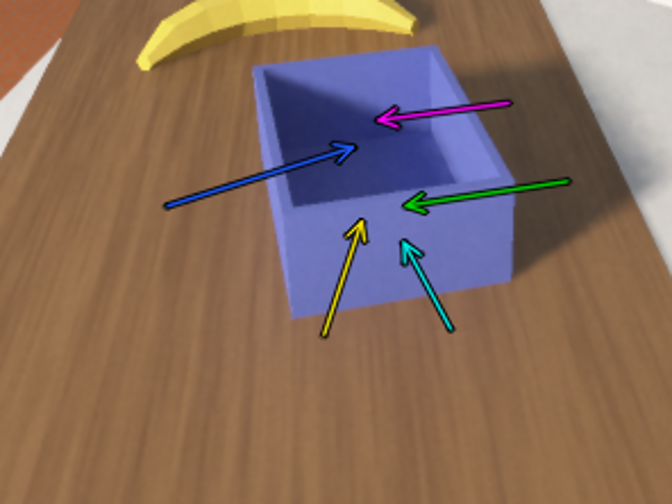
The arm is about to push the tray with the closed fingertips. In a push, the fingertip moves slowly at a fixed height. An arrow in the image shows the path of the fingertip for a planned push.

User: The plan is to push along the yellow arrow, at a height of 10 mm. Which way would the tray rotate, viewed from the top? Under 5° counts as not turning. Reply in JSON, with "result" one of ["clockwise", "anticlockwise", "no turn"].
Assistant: {"result": "no turn"}

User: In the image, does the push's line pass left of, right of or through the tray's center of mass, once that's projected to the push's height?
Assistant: Through it

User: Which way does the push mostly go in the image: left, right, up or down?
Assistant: up

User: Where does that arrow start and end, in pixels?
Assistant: From [323, 335] to [361, 221]
